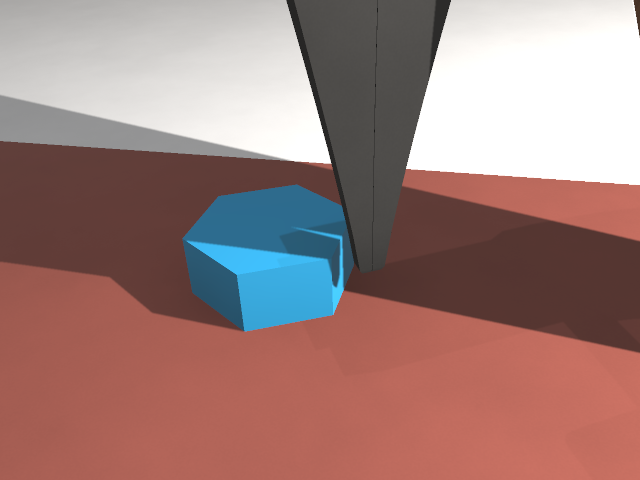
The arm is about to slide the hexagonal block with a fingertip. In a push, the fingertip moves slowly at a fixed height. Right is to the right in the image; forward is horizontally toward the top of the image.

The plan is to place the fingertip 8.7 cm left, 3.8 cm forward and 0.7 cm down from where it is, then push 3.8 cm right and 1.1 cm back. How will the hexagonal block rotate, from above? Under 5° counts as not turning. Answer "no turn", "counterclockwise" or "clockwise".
no turn
